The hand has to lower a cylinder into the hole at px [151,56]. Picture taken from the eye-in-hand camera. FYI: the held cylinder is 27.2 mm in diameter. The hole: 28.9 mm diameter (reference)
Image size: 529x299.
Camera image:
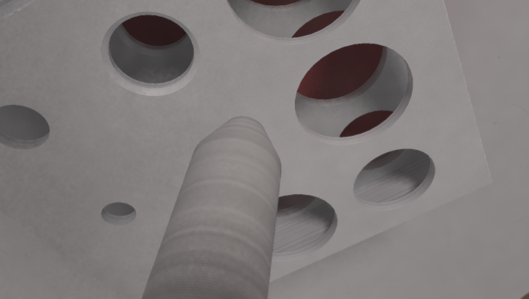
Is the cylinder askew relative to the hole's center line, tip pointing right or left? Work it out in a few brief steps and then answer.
Tip at (244, 133)
50 mm back along its center line: (215, 258)
If it were straight, that would be at (265, 258)
The difference has a component of 49.9 px left
At about 4.11 px/mm, that's 49.9 / 4.11 = 12.1 mm
Its rear end leans asin(12.1 / 50) = 14° that way, so its tip points right
Answer: Right
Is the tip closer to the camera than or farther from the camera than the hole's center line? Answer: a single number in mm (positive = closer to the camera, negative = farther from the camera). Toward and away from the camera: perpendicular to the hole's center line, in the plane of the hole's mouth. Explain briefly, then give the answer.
Tip at (244, 133), hole at (151, 56)
Gap along the axis ≈ 26.5 mm
Pushed straight in, it lands at (236, 90)
Its miss has a component of 36.0 px farther from the camera
Scale that way ≈ 2.39 px/mm
Offset = 36.0 / 2.39 = 15.1 mm
Answer: -15.1
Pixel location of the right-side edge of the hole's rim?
(194, 55)
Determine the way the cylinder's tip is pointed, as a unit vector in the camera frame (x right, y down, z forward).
[0.07, -0.58, 0.81]
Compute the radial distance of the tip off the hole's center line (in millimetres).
33.2 mm
